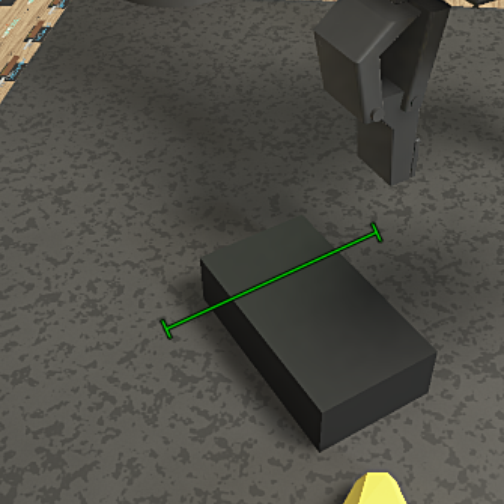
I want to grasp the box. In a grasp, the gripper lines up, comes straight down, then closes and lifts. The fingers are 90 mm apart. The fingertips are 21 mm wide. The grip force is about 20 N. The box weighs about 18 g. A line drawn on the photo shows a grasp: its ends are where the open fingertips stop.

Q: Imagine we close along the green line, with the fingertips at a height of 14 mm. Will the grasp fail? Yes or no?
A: No
